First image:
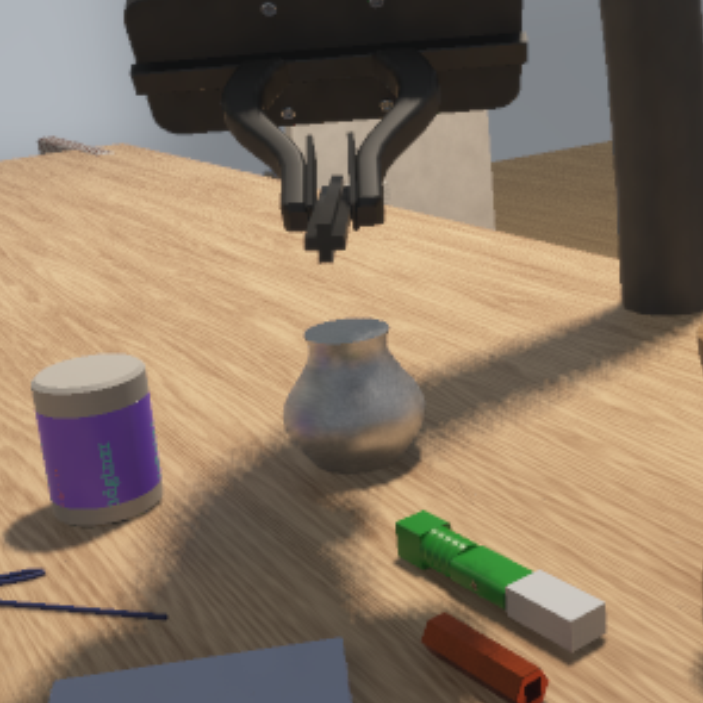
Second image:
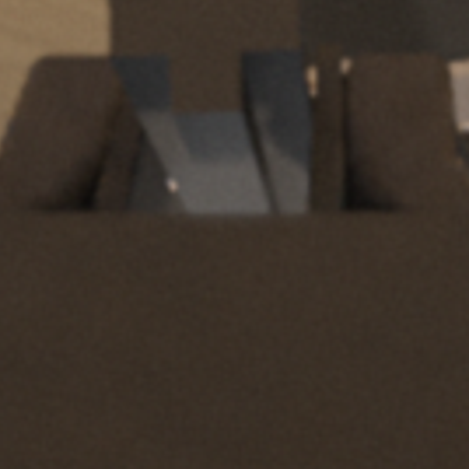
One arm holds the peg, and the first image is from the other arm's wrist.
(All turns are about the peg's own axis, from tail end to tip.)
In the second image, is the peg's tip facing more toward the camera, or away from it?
away
